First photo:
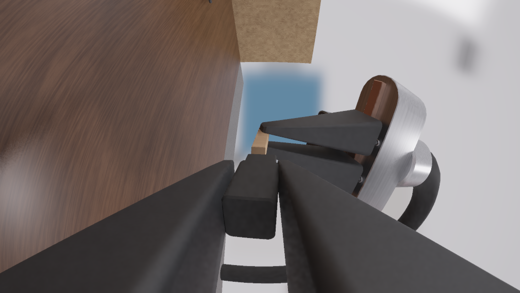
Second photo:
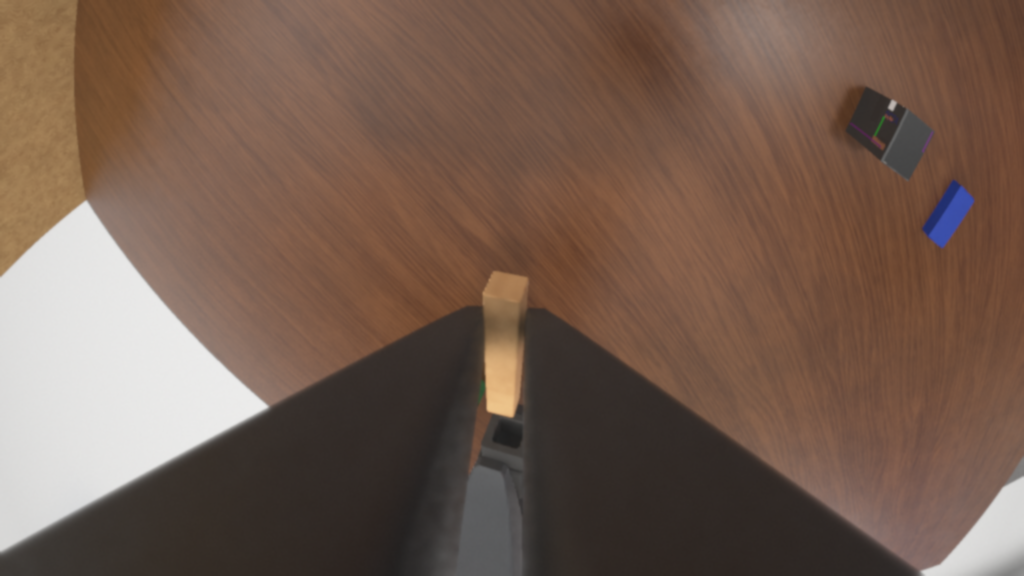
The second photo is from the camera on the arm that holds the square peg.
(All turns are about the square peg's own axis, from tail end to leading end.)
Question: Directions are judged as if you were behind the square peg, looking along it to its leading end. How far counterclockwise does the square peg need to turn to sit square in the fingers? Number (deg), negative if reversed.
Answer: 13
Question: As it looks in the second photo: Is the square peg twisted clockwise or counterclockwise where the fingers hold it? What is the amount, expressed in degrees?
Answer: clockwise, 13°
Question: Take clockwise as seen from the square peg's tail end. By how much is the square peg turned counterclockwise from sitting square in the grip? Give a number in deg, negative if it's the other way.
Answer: -13
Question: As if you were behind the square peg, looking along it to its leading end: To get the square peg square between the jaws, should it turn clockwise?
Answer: no
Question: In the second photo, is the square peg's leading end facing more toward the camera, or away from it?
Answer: away
